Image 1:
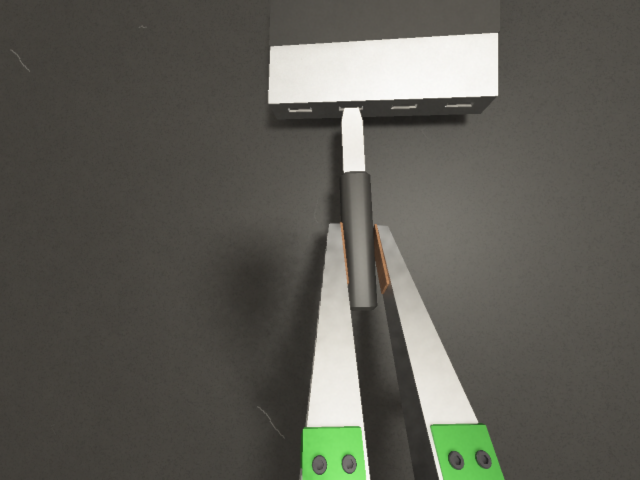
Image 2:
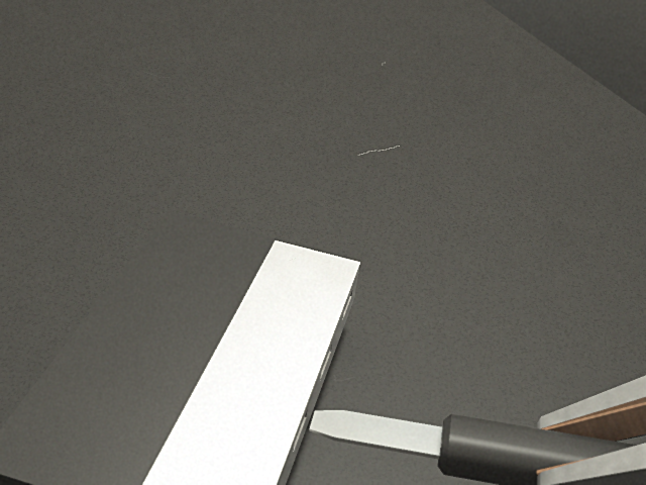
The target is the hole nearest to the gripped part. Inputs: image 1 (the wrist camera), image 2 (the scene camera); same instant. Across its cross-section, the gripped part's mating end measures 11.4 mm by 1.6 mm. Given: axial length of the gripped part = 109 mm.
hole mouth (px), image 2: [300, 430]
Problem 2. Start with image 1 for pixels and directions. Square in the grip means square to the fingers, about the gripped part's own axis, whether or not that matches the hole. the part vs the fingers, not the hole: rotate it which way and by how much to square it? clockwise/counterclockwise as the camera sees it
clockwise, 6°
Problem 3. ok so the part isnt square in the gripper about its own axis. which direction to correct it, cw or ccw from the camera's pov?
cw
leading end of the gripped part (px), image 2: [312, 420]
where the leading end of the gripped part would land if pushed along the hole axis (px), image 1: [351, 102]
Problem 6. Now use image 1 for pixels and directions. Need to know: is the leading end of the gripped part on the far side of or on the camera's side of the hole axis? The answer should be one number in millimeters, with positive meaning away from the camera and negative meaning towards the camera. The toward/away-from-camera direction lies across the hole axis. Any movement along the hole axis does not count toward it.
-6
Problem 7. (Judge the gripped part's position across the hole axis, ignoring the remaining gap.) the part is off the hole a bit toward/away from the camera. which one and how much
toward, 6 mm
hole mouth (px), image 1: [350, 108]
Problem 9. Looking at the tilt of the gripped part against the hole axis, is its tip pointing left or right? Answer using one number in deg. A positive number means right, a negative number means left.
-4
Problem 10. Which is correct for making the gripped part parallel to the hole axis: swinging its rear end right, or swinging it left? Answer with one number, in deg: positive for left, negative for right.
4
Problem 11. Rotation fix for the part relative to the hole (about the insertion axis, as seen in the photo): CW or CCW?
CCW
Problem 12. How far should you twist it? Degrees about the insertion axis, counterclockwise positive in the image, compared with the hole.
+5
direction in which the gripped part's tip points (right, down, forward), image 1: [-0.03, -0.99, 0.13]
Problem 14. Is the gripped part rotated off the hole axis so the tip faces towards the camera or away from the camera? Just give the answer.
away
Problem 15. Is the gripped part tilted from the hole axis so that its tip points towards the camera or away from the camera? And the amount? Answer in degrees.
away, 5 deg
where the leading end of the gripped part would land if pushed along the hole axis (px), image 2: [302, 417]
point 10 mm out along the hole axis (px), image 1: [350, 125]
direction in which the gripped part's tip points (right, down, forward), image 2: [-0.98, -0.14, 0.15]
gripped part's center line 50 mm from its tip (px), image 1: [355, 195]
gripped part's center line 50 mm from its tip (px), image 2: [479, 449]
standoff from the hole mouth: 3 mm
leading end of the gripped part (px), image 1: [351, 108]
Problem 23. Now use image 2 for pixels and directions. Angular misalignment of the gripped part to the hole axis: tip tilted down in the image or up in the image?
down
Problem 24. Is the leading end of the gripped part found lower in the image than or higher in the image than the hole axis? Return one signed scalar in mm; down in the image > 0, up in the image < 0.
-4
